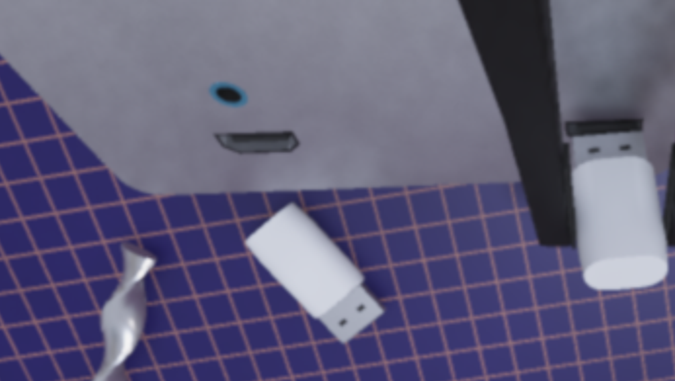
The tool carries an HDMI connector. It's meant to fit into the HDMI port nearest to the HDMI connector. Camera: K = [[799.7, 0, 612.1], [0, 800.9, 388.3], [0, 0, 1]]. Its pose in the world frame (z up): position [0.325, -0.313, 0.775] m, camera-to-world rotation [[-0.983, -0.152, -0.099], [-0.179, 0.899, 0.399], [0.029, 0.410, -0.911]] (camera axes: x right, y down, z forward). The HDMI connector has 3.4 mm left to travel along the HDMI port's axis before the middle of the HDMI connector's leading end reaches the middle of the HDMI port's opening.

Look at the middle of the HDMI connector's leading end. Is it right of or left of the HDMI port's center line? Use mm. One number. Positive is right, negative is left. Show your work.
Tip at x=607, y=141, HDMI port at x=604, y=130
Gap along the axis ≈ 3.4 mm
Pushed straight in, it lands at x=606, y=128
Its miss has a component of 2.8 px right
Scale that way ≈ 4.89 px/mm
Offset = 2.8 / 4.89 = 0.6 mm
=> +0.6
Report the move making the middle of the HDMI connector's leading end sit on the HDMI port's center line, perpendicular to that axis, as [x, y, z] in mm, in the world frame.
[0.5, 0.6, -0.5]
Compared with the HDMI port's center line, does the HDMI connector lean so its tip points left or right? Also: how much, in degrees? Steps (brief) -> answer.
Tip at x=607, y=141
30 mm back along its center line: x=624, y=260
If it were straight, that would be at x=613, y=272
The difference has a component of 10.7 px right
At about 5.34 px/mm, that's 10.7 / 5.34 = 2.0 mm
Its tail end leans asin(2.0 / 30) = 4° that way, so its tip points left
=> Left, 4°
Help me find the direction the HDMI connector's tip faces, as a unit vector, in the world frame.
[0.19, -0.58, -0.79]
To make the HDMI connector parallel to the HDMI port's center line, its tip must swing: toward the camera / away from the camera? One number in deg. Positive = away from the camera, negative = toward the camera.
-7
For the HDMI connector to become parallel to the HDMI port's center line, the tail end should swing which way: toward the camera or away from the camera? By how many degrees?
Away, 7°
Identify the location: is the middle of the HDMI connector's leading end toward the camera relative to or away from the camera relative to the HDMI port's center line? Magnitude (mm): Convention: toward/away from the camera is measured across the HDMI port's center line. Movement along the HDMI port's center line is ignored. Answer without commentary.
Toward, 0.7 mm
